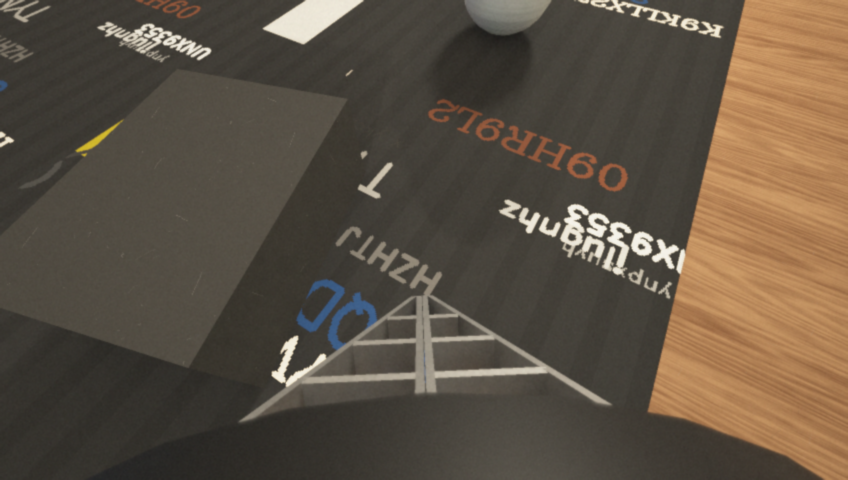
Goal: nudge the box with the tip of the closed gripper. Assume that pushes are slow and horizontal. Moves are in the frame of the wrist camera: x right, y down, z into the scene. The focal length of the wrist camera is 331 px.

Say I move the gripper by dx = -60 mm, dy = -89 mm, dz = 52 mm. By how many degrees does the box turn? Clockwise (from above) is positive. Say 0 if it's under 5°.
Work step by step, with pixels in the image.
The push goes from (422, 311) to (298, 102).
In the image, it goes mostly up.
The center of mass is at (216, 214). Projected to the push's height, it's at (192, 188).
The push's line passes right of the center of mass.
Pushing up, right of the center of mass, turns it counterclockwise.
Answer: -25

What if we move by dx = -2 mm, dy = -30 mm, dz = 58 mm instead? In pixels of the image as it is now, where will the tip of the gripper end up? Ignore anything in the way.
(419, 226)

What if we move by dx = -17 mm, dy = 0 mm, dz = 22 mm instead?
(380, 298)

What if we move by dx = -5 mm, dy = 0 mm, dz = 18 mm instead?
(408, 300)

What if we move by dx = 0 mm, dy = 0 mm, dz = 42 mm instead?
(423, 291)

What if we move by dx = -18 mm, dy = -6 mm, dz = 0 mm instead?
(366, 293)

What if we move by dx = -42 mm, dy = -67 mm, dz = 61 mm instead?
(341, 153)
